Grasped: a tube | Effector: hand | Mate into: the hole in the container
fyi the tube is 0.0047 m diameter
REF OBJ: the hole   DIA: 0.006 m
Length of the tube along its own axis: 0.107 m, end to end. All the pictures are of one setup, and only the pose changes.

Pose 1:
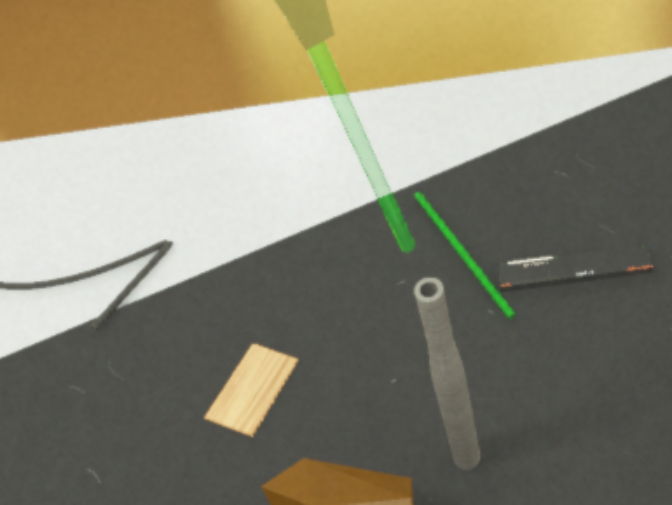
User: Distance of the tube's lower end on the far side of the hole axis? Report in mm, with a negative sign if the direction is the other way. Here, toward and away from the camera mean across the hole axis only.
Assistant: 10.6

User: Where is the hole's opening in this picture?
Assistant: (428, 289)

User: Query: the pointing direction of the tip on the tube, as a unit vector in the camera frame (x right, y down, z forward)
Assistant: [0.14, 0.63, 0.76]

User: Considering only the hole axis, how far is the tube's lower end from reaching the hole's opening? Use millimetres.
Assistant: 11.5 mm

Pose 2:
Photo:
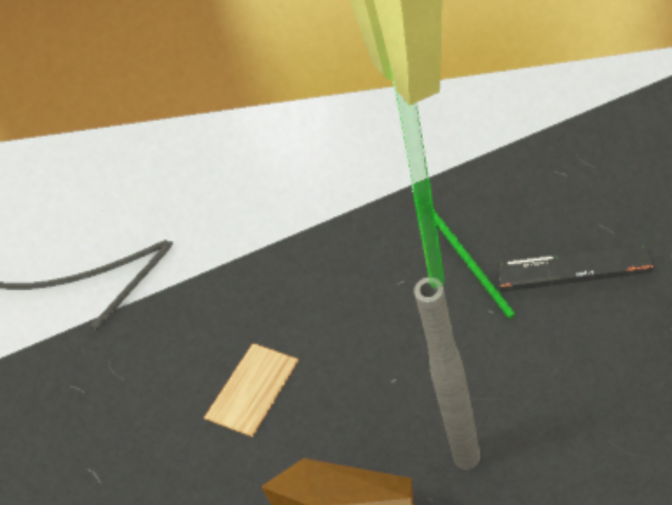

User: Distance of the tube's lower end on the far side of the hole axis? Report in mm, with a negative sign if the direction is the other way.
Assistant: -1.1

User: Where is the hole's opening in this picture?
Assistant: (428, 289)

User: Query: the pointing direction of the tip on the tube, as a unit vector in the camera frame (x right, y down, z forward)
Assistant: [-0.01, 0.59, 0.81]

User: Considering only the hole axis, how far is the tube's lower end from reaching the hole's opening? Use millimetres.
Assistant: 5.1 mm

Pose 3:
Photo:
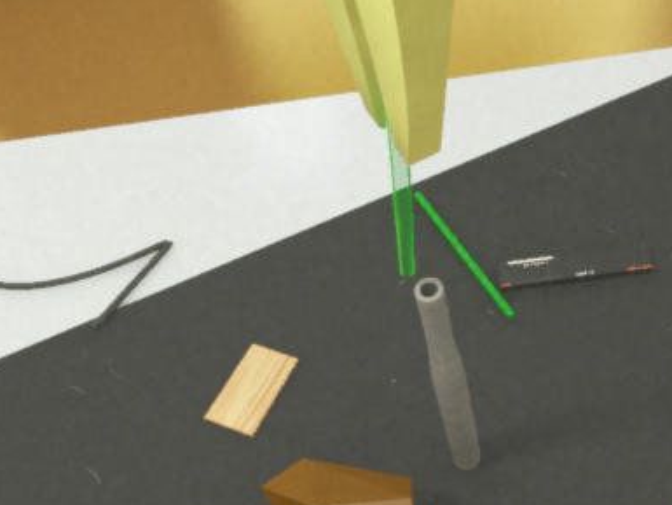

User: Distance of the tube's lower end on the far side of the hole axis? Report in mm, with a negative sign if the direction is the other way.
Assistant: 5.2

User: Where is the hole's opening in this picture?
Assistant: (428, 289)

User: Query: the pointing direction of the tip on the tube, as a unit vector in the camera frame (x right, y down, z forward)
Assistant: [-0.12, 0.43, 0.90]

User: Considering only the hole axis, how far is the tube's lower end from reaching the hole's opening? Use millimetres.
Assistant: 6.0 mm

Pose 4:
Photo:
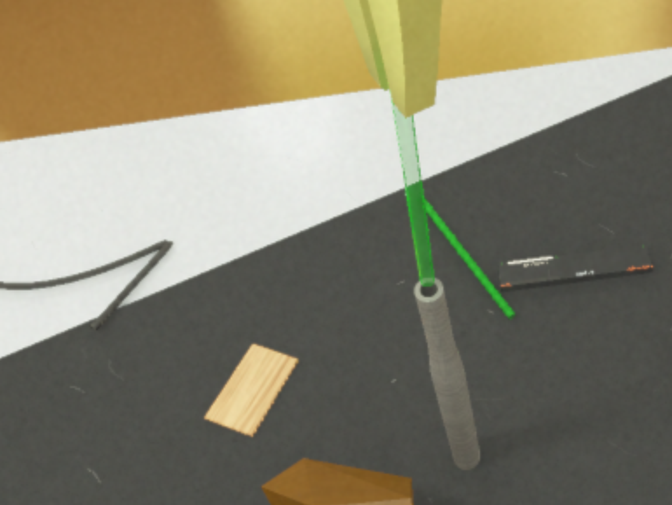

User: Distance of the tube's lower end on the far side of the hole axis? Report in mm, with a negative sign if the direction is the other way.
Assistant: 2.7

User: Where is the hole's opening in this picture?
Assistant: (428, 289)

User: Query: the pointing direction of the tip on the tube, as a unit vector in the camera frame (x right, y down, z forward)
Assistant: [-0.04, 0.57, 0.82]

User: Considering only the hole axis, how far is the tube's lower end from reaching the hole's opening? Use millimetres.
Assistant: 1.3 mm

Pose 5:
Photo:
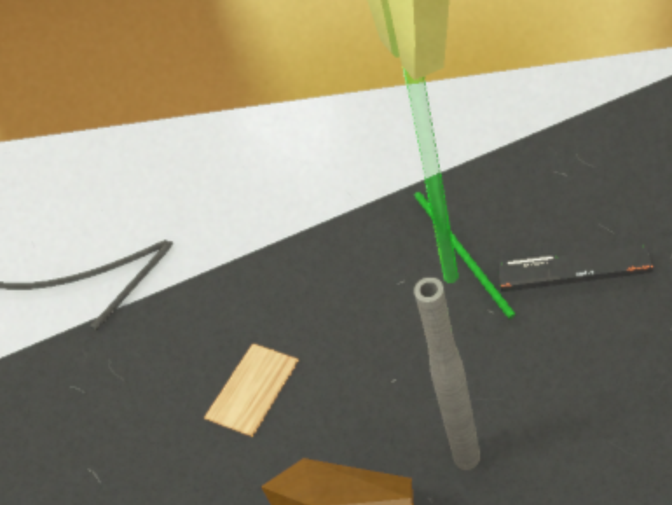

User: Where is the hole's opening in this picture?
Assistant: (428, 289)

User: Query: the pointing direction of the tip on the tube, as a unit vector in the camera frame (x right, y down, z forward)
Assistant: [0.03, 0.64, 0.77]

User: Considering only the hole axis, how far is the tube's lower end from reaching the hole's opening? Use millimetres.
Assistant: 4.3 mm
